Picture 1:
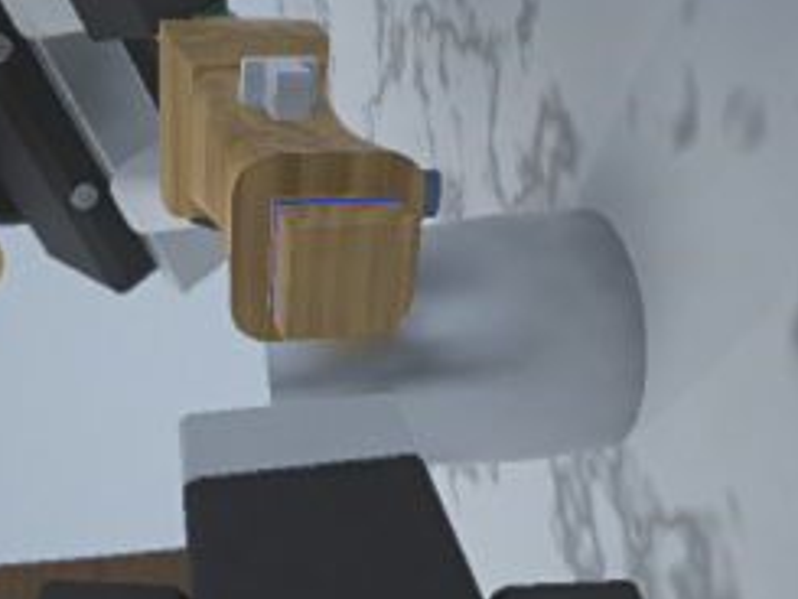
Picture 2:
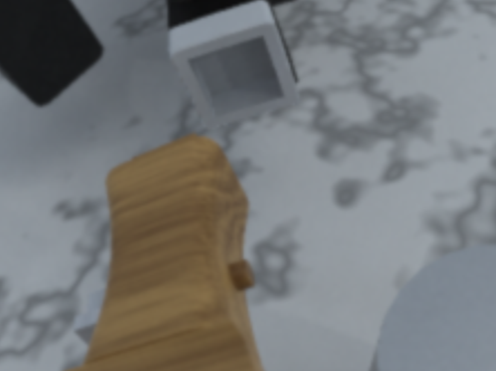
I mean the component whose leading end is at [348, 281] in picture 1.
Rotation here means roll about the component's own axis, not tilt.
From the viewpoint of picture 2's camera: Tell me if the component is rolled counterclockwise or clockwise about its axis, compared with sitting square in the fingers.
Counterclockwise
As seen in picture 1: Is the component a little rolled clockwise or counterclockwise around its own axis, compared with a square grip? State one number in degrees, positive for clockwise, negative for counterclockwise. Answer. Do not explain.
26
